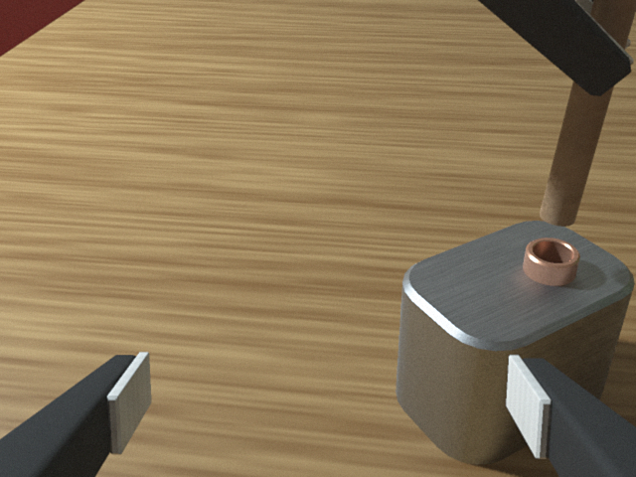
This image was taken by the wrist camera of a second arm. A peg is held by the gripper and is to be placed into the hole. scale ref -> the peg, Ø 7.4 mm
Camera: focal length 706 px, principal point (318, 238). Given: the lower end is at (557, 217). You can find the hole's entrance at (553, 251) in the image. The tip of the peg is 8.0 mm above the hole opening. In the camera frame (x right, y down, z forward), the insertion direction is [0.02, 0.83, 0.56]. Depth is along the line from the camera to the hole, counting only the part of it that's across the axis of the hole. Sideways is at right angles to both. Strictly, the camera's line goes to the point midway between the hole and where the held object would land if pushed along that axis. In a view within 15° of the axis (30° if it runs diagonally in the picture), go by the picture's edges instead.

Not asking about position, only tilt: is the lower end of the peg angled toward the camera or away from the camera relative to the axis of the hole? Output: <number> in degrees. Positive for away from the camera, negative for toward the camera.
-2
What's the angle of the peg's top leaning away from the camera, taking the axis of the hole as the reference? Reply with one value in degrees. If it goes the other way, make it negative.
2
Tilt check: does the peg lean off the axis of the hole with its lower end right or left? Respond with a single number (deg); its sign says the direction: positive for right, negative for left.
-3
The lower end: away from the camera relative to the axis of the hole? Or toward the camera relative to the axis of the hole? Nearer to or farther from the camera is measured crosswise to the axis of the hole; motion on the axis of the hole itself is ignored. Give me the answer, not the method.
away
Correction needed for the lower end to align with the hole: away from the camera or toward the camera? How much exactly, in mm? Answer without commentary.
1.1 mm toward
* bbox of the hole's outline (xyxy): [533, 240, 573, 262]
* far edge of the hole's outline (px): (555, 241)
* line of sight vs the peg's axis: 62 degrees
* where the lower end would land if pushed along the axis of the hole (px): (550, 248)
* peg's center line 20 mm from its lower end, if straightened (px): (574, 131)
